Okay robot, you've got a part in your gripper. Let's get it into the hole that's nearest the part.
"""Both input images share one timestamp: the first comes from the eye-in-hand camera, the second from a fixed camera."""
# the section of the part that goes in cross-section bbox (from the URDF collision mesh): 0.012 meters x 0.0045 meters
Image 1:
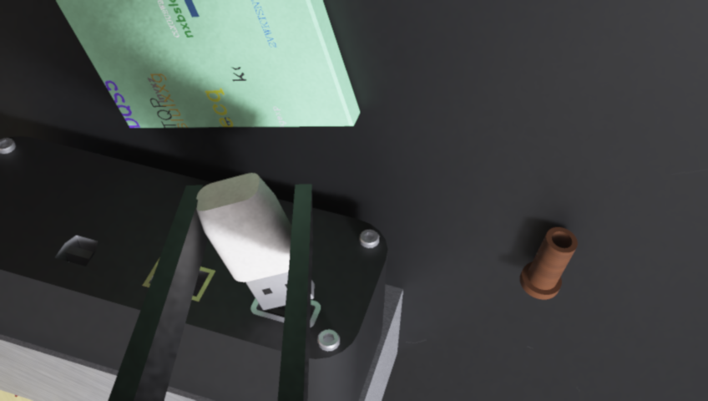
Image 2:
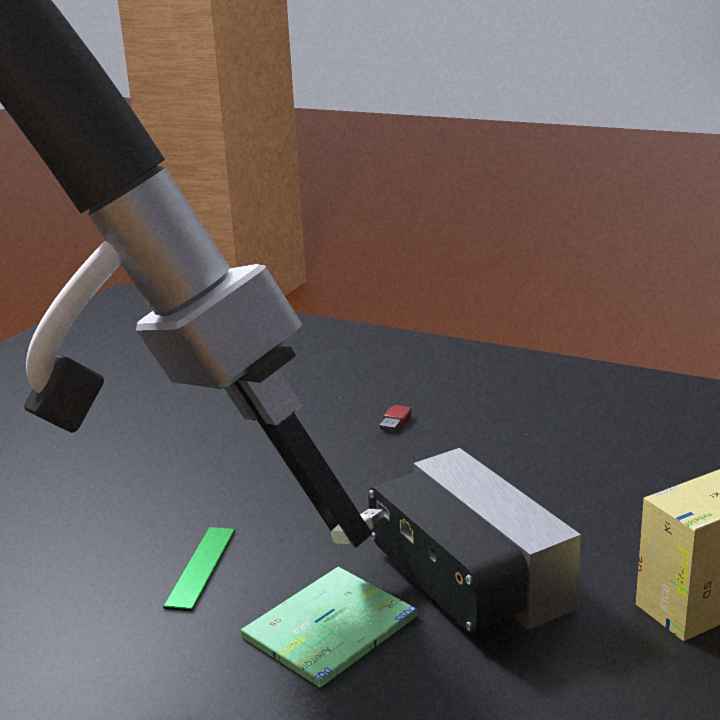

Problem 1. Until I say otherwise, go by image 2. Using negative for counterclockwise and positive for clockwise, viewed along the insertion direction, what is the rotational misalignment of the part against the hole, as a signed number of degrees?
-19°
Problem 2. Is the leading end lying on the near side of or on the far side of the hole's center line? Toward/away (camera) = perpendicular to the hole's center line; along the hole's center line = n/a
far side
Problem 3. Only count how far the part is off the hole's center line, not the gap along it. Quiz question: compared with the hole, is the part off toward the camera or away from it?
Away from it
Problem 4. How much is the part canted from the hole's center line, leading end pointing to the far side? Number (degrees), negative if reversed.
17
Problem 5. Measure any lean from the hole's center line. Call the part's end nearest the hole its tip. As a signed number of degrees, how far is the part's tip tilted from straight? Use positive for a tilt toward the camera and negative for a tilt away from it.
-17°
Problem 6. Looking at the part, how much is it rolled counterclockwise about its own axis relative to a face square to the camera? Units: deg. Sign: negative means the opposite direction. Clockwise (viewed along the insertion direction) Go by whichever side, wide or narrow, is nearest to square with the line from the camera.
-25
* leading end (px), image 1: [288, 297]
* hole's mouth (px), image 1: [285, 307]
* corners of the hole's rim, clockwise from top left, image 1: [263, 291], [316, 306], [308, 324], [255, 309]
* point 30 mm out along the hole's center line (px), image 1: [277, 220]
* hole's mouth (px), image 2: [383, 510]
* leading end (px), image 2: [376, 512]
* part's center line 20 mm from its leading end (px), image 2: [354, 527]
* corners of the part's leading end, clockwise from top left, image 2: [368, 508], [383, 509], [385, 516], [370, 515]
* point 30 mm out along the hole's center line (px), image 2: [338, 526]
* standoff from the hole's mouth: 3.9 mm
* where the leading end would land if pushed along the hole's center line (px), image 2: [382, 510]
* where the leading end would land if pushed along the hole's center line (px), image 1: [289, 307]
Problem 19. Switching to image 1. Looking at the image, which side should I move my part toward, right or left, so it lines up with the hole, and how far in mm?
Left, 0.9 mm
